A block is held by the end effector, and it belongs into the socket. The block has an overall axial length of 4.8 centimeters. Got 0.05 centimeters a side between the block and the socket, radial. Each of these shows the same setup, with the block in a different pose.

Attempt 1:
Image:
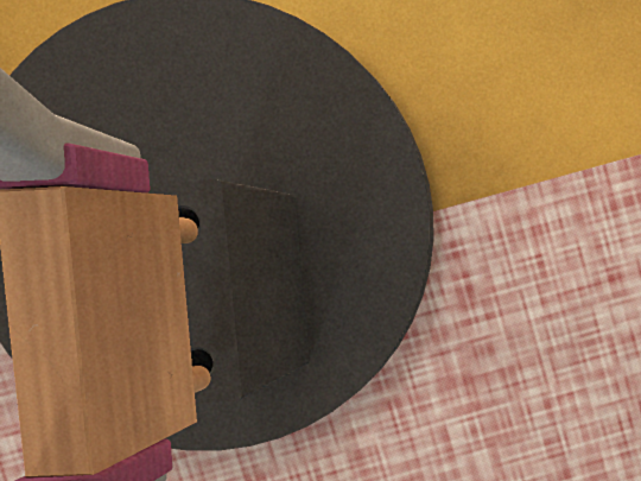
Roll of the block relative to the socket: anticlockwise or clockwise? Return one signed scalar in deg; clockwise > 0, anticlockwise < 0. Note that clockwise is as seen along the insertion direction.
+1.1

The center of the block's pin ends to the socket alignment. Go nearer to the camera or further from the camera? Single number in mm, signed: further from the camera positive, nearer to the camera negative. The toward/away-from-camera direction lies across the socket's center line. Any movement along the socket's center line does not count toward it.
+3

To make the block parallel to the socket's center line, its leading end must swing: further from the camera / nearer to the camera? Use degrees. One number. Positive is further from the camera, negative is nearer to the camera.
+3.2

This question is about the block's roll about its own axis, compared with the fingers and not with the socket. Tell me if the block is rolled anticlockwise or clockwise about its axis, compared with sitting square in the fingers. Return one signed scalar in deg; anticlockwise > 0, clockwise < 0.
0.0
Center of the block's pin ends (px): (193, 304)
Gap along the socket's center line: 7 mm

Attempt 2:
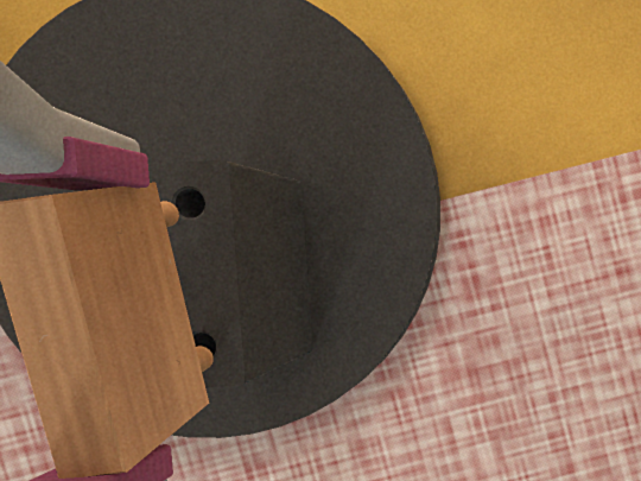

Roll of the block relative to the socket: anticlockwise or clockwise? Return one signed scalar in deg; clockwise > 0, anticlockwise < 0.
-5.3

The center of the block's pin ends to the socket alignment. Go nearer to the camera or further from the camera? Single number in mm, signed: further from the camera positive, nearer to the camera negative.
-1

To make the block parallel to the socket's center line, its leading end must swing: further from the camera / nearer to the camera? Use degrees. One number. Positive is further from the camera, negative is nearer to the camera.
0.0

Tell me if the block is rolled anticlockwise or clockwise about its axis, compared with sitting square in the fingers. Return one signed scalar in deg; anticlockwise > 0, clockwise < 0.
+5.3
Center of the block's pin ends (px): (184, 287)
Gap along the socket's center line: 4 mm

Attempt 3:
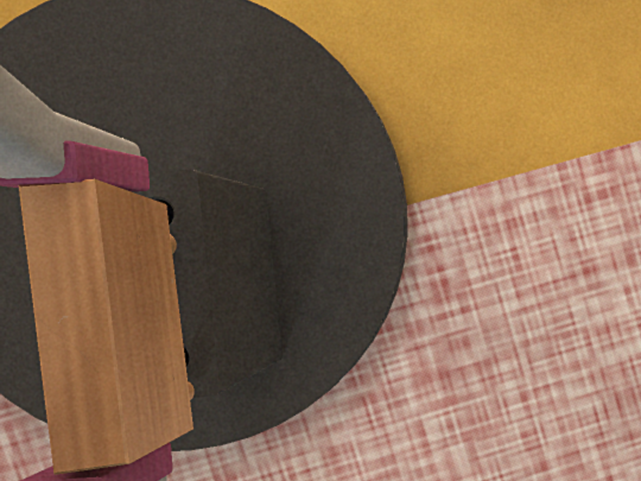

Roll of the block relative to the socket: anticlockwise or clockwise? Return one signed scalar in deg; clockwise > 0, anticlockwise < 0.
-1.9

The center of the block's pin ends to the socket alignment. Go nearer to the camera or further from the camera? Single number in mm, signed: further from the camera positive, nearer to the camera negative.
+1

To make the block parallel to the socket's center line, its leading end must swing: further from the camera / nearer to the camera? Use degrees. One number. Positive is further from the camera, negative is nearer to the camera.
-4.8

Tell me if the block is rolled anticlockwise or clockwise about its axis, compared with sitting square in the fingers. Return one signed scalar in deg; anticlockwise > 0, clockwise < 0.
+3.3
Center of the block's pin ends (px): (172, 318)
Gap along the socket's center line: 3 mm

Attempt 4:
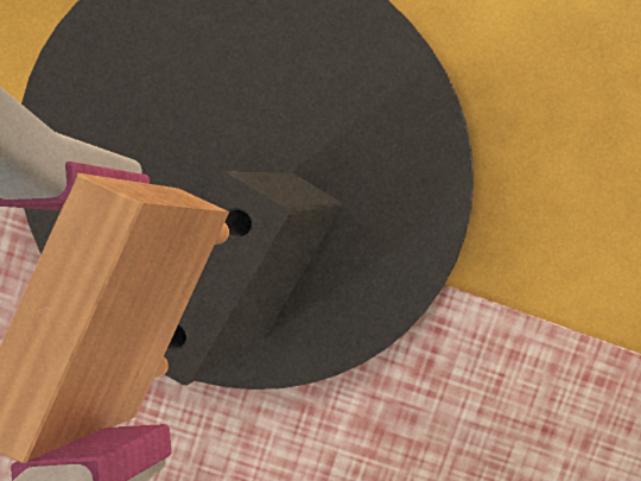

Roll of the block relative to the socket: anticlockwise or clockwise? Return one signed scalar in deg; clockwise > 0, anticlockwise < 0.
-6.6

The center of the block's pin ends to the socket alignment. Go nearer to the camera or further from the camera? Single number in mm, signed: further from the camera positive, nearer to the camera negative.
+2

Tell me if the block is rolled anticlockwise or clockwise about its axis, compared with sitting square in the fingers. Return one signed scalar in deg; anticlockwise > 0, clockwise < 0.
-28.1
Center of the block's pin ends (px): (187, 298)
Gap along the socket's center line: 17 mm

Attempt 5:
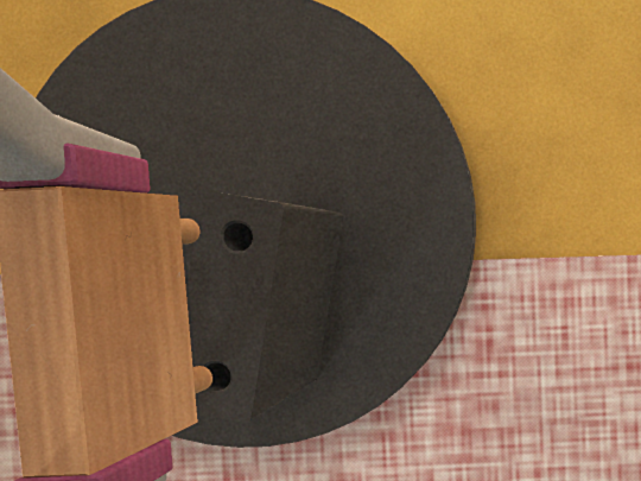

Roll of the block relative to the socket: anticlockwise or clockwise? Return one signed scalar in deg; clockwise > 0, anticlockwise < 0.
-12.8

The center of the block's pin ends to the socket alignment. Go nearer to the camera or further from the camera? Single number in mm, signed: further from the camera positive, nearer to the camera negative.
-4

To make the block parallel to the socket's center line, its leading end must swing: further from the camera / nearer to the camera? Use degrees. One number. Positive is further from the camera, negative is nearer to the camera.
+4.1

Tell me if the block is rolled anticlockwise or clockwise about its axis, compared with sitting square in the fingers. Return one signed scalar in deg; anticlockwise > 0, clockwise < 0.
0.0
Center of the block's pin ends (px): (195, 304)
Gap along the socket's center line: 5 mm

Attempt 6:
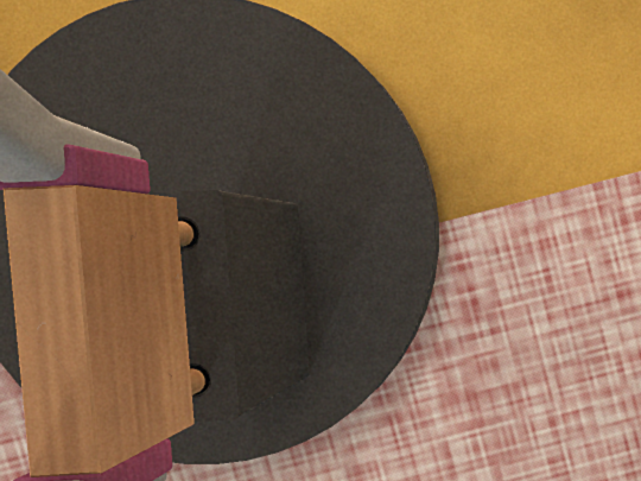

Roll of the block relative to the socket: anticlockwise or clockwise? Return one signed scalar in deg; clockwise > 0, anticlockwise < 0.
0.0

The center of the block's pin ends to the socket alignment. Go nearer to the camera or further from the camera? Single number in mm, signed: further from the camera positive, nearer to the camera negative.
0

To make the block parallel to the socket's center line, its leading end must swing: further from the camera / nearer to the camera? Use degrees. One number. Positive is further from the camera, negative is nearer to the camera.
0.0

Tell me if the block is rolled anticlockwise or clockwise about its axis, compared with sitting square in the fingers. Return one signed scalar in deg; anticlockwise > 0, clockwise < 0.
0.0
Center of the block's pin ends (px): (187, 307)
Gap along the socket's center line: 0 mm

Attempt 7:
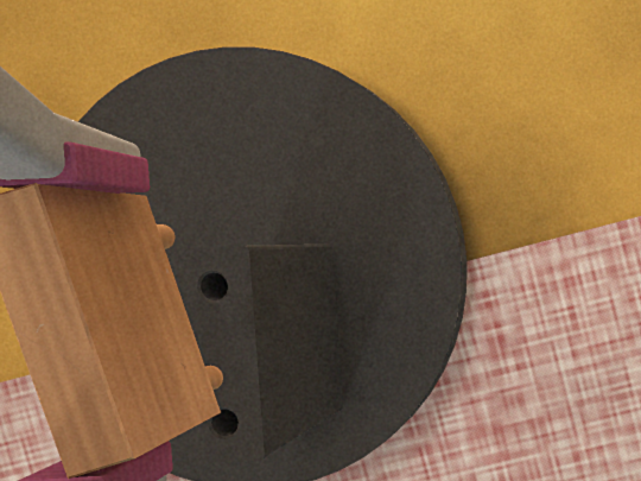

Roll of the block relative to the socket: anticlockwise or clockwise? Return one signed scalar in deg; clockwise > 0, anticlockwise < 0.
-14.2

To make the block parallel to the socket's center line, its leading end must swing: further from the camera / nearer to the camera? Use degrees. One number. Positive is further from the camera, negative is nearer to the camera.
-5.7

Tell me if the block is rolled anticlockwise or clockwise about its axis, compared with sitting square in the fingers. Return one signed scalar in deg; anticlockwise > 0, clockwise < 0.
+14.2
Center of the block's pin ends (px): (187, 307)
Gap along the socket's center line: 11 mm
